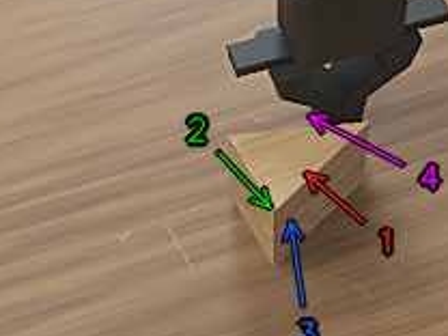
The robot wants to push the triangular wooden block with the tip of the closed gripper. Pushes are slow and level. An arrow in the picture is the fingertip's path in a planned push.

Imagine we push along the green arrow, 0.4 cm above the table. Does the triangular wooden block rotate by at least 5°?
Yes.
